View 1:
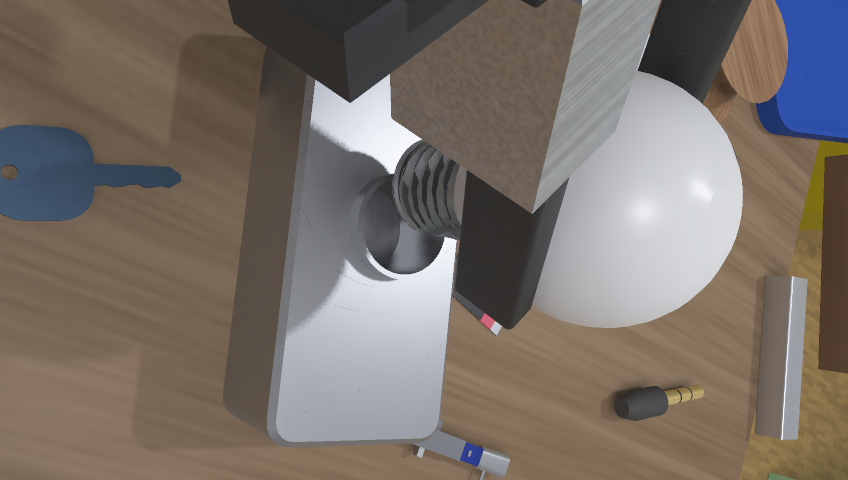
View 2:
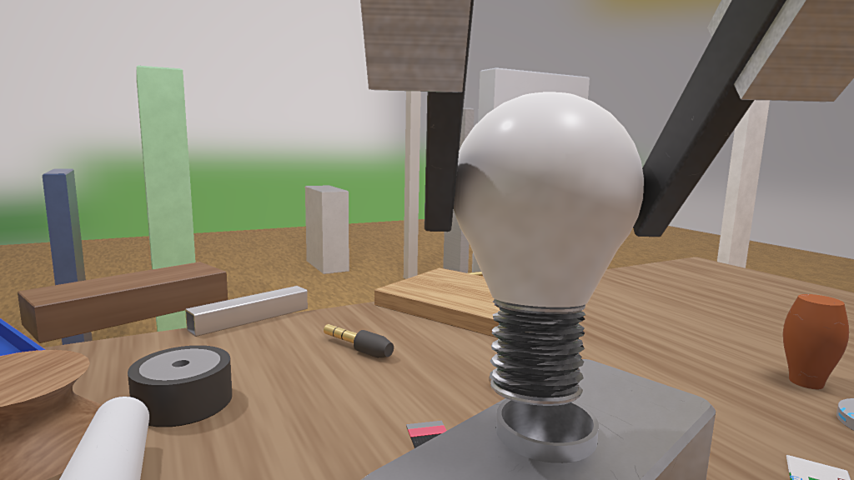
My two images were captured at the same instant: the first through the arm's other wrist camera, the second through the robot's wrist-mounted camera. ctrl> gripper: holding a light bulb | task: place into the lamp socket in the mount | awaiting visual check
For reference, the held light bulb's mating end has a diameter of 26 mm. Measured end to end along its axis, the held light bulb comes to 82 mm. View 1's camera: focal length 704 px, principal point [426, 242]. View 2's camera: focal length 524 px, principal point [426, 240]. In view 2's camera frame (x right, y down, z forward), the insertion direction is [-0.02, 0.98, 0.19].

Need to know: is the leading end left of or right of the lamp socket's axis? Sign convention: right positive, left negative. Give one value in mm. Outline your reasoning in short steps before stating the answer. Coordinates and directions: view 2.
Leading end at [534, 390], lamp socket at [546, 417]
Gap along the axis ≈ 12.9 mm
Pushed straight in, it lands at [532, 432]
Its miss has a component of 13.6 px left
Scale that way ≈ 3.51 px/mm
Offset = 13.6 / 3.51 = 3.9 mm
Final answer: -3.9
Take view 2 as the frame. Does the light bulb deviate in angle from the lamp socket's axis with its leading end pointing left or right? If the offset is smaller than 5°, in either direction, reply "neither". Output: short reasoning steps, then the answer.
Leading end at [534, 390]
50 mm back along its center line: [542, 212]
If it were straight, that would be at [546, 214]
The difference has a component of 4.8 px left
At about 3.8 px/mm, that's 4.8 / 3.8 = 1.3 mm
Its back end leans asin(1.3 / 50) = 1° that way, so its leading end points right
Final answer: neither
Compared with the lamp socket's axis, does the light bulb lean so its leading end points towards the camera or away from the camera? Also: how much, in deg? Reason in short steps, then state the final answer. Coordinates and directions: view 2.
Leading end at [534, 390]
50 mm back along its center line: [542, 212]
If it were straight, that would be at [546, 214]
The difference has a component of 3.6 px away from the camera
At about 0.51 px/mm, that's 3.6 / 0.51 = 7.1 mm
Its back end leans asin(7.1 / 50) = 8° that way, so its leading end points towards the camera
Final answer: Towards, 8°
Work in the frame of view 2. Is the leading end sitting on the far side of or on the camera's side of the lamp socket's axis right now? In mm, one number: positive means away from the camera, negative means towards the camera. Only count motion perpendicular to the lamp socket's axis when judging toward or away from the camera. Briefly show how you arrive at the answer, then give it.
View 2: leading end at [534, 390], lamp socket at [546, 417]
View 1: leading end at [429, 185], lamp socket at [405, 226]
Let g be the gap along the axis, d the offset away from view 2's camera, and s the offset to the right in view 2
s ≈ -3.9 mm
In view 2 it looks 6.7 mm out along the axis: 0.88 g + 0.48 d + 0.01 s = 6.7
In view 1 it looks -10.3 mm across the axis (down is positive): 0.94 d + 0.35 s = -10.3
Solving: g = 12.8 mm, d = -9.5 mm
Final answer: -9.5
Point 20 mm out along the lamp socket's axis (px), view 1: [446, 224]
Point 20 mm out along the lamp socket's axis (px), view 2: [551, 355]
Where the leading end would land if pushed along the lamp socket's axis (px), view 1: [404, 189]
